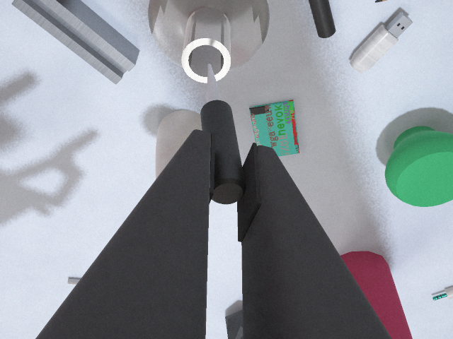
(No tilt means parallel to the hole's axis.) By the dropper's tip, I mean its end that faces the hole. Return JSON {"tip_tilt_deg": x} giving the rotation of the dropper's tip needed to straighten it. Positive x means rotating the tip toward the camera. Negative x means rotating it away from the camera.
{"tip_tilt_deg": -2}
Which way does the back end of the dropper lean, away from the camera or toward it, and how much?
Away from the camera, 2 degrees.
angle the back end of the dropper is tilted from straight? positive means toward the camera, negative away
-2°
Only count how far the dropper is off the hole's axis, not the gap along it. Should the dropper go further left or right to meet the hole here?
left
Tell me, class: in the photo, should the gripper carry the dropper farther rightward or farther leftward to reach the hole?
It should carry it farther leftward.
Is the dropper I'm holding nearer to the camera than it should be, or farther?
It's nearer than it should be.
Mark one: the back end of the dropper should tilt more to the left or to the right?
left
